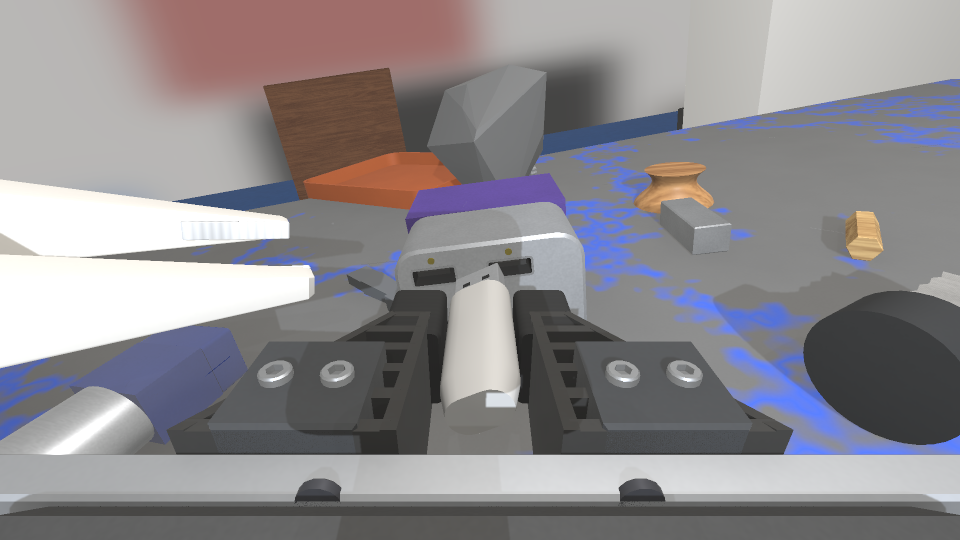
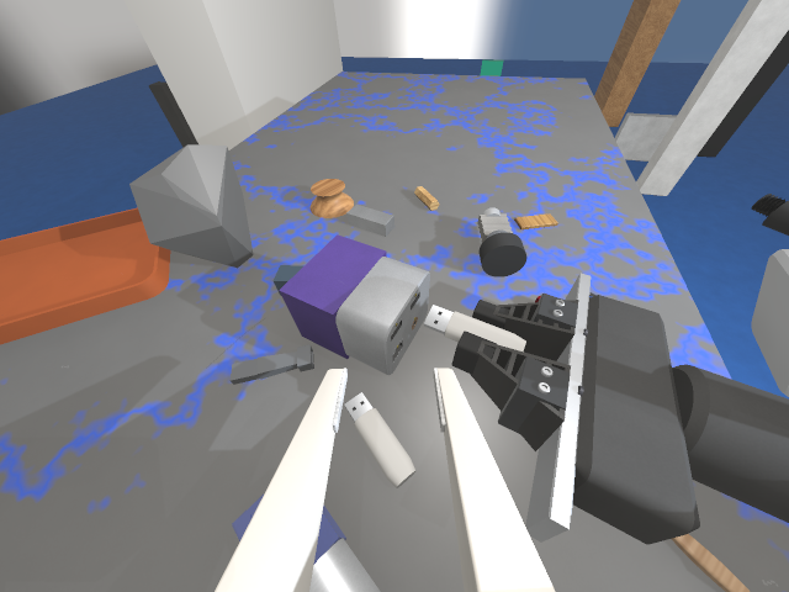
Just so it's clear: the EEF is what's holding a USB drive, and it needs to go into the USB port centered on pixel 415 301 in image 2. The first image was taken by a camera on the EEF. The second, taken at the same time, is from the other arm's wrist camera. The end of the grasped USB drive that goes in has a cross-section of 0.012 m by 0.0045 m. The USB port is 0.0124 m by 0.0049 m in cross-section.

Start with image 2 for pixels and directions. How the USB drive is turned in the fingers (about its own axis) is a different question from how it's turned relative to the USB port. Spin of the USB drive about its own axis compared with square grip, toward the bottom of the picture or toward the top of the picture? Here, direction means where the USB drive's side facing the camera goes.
down

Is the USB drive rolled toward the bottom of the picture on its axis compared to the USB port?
yes

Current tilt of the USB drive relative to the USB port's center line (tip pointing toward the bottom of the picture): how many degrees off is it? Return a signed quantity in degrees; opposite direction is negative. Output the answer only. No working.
0

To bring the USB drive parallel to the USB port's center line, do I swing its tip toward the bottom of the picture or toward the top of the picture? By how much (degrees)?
0°

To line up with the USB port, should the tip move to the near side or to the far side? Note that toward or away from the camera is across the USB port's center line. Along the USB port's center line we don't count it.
far side

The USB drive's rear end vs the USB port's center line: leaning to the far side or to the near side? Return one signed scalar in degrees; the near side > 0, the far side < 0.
0
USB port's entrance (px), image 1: [510, 267]
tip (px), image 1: [479, 278]
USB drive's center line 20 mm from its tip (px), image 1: [479, 318]
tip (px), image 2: [428, 315]
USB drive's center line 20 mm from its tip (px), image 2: [464, 329]
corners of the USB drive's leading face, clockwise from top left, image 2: [432, 304], [433, 307], [424, 326], [423, 323]
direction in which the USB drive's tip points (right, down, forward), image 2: [-0.88, -0.34, 0.34]
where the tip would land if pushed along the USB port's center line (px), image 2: [408, 307]
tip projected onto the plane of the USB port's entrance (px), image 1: [479, 259]
